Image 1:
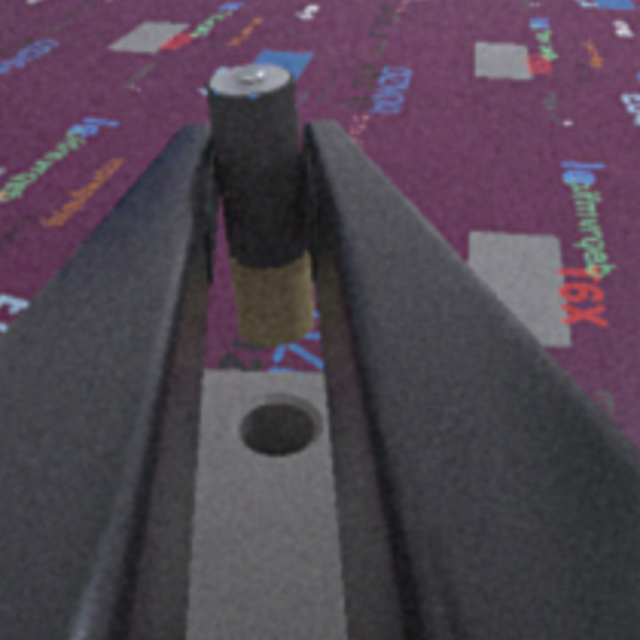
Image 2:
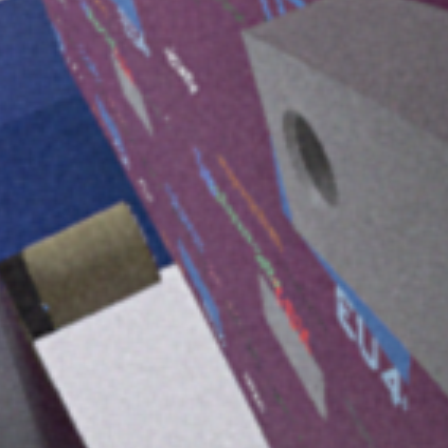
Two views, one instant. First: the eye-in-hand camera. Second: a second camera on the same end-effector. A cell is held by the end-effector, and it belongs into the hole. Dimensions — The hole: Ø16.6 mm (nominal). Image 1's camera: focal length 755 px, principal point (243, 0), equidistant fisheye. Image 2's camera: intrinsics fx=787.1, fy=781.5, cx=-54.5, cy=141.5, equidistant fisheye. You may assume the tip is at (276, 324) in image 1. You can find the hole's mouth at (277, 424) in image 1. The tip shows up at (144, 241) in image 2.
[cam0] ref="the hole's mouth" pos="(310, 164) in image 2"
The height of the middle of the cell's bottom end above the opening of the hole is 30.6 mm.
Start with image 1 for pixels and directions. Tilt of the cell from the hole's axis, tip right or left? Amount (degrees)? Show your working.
Tip at (276, 324)
50 mm back along its center line: (249, 79)
If it were straight, that would be at (275, 78)
The difference has a component of 25.4 px left
At about 6.25 px/mm, that's 25.4 / 6.25 = 4.1 mm
Its rear end leans asin(4.1 / 50) = 5° that way, so its tip points right
Answer: Right, 5°
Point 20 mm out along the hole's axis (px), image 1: (277, 357)
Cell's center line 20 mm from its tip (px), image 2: (30, 295)
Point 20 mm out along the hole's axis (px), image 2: (201, 211)
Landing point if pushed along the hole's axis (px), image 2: (315, 168)
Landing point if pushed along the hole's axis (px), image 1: (276, 431)

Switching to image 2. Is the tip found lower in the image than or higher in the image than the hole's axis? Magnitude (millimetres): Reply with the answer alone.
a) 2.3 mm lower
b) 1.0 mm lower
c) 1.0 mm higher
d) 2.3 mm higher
b

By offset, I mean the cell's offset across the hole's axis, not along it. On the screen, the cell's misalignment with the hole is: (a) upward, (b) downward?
(b) downward
